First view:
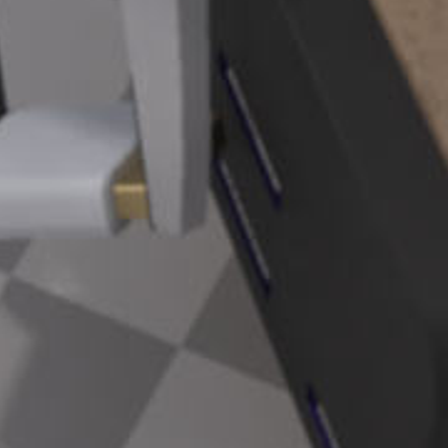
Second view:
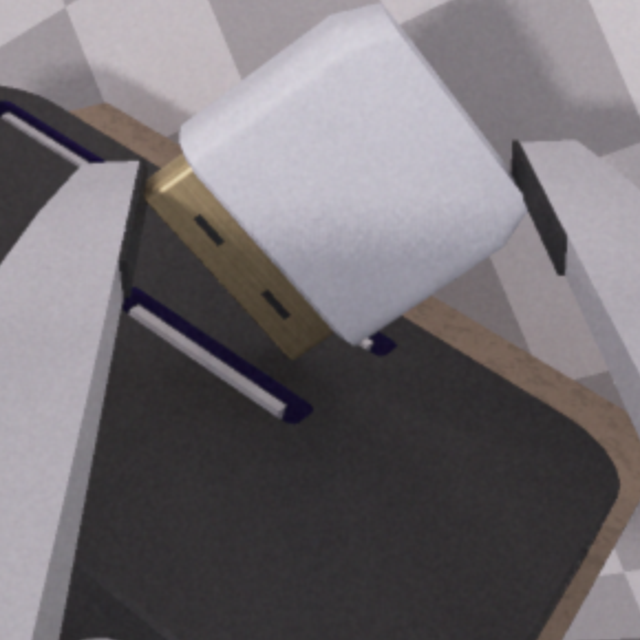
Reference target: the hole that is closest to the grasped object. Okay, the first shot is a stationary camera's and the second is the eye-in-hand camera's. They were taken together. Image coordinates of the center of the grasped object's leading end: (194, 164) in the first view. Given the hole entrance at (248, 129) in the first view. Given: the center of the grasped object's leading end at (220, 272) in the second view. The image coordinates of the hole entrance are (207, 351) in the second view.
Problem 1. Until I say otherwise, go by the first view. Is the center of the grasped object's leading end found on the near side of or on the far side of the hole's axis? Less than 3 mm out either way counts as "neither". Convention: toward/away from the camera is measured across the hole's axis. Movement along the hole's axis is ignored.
neither
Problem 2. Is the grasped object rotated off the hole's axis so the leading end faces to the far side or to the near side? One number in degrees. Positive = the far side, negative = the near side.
-33
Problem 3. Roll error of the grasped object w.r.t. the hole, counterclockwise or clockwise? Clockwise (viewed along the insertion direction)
counterclockwise
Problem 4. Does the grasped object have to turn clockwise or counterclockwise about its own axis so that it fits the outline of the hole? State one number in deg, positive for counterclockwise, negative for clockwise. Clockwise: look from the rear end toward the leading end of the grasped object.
-34
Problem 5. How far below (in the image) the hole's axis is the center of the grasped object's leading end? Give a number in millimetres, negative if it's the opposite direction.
4
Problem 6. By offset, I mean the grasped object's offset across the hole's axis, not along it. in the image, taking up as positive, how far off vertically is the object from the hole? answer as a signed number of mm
-4 mm
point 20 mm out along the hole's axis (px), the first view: (133, 154)
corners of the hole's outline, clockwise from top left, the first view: (219, 42), (282, 195), (279, 218), (217, 66)
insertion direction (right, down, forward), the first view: [0.97, -0.21, 0.16]
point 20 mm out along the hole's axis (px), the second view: (251, 227)
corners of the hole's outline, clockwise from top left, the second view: (103, 297), (132, 283), (317, 408), (293, 427)
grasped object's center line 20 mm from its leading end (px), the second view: (338, 189)
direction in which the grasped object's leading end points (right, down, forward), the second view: [-0.79, 0.58, 0.19]
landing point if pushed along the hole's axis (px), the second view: (199, 334)
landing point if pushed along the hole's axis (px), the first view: (253, 151)
